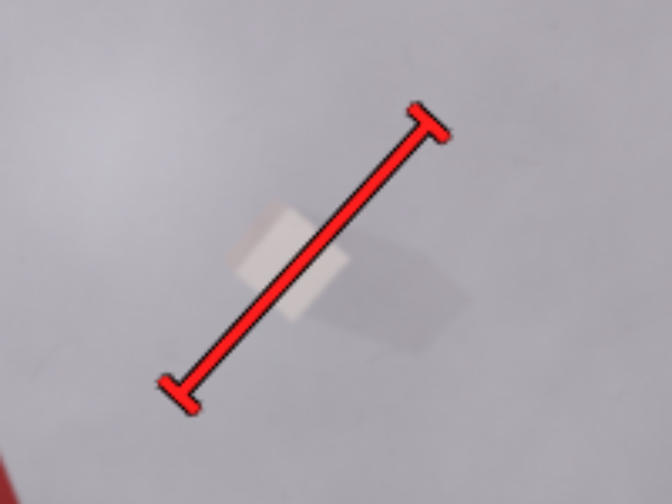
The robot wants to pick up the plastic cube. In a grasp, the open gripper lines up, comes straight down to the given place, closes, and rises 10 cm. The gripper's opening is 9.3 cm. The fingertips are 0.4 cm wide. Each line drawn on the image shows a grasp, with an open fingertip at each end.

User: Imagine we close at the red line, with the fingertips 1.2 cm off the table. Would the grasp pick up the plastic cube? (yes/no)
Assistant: yes
